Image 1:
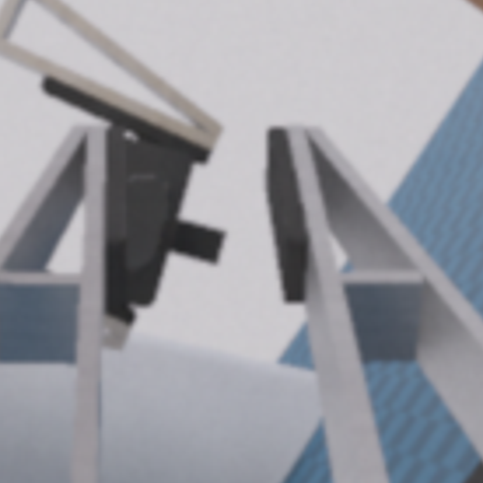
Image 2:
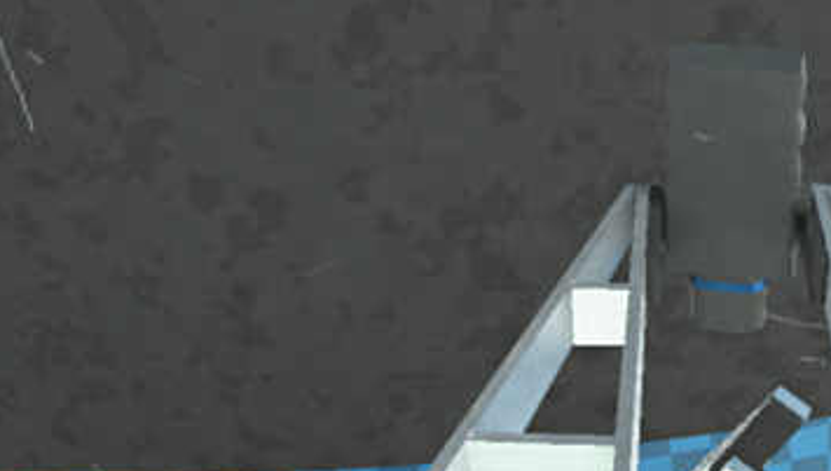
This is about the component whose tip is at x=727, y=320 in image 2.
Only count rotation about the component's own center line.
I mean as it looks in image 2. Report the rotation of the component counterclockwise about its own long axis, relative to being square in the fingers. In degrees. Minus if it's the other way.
-9
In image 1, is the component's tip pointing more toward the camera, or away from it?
Toward
